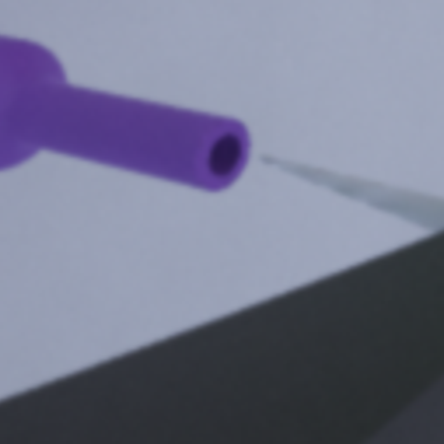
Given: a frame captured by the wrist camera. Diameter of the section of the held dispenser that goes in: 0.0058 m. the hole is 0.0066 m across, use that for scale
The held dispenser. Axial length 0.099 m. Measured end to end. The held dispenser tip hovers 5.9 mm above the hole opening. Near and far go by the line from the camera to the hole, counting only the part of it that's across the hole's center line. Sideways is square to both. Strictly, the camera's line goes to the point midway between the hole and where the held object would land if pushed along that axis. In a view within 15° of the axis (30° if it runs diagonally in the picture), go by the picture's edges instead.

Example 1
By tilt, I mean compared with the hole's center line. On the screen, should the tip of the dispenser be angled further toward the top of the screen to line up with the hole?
No

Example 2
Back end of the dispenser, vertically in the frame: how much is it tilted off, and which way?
4°, down

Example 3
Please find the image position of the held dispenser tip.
(260, 157)

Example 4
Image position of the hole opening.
(225, 155)

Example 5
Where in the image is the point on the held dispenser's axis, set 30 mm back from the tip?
(416, 207)

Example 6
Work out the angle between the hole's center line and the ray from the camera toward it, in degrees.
46°

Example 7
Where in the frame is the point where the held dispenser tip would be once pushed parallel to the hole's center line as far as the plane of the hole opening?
(232, 151)
